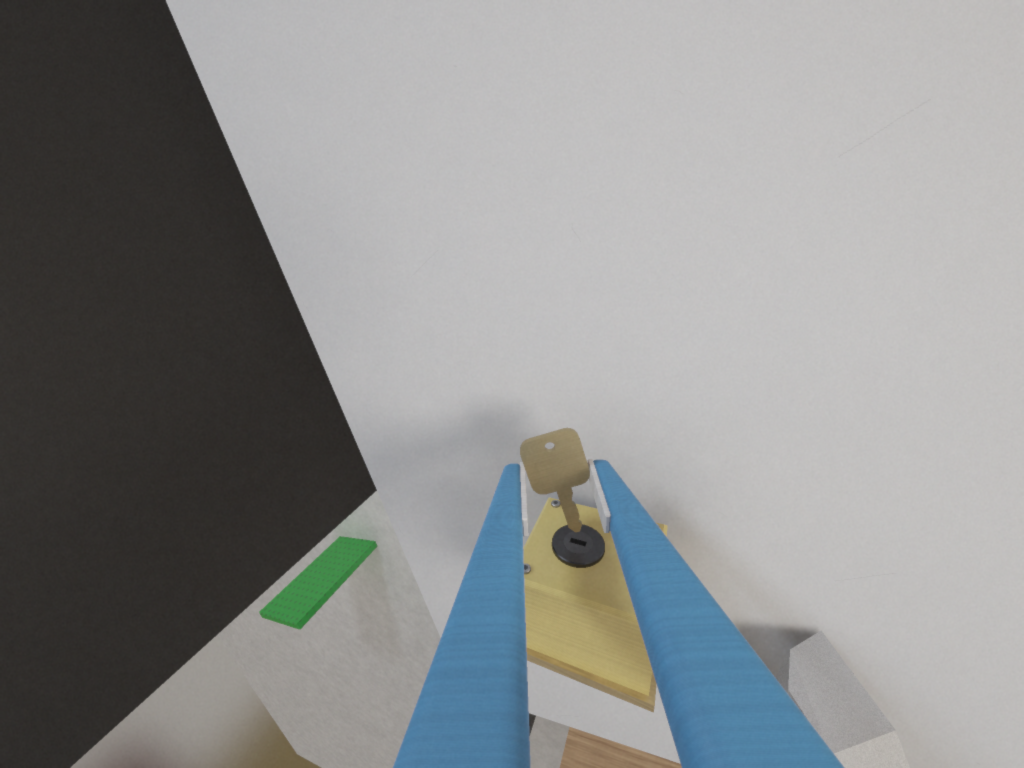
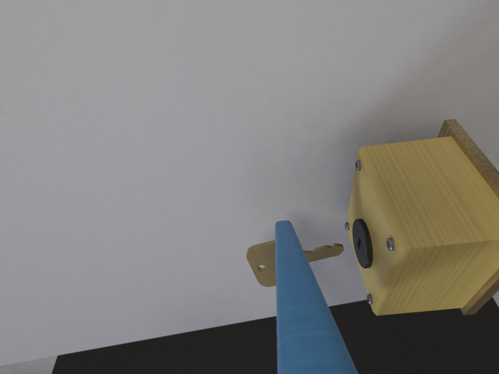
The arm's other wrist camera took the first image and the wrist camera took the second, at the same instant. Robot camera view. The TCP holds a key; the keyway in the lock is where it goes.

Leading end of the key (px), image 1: [577, 530]
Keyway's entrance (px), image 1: [578, 542]
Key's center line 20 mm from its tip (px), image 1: [563, 488]
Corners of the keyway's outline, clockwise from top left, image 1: [571, 537], [586, 541], [585, 546], [569, 542]
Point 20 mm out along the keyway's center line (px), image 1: [578, 504]
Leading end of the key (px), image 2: [343, 247]
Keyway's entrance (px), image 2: [359, 243]
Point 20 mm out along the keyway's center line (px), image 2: [314, 248]
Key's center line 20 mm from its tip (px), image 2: [300, 257]
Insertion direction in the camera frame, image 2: [0.99, -0.11, -0.05]
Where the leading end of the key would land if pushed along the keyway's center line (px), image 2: [359, 245]
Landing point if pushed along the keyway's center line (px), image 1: [577, 543]
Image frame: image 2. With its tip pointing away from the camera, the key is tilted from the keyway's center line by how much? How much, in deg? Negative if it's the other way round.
-15.7
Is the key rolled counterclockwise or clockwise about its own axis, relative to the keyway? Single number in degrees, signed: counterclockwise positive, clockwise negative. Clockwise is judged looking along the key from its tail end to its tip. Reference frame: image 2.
23.3
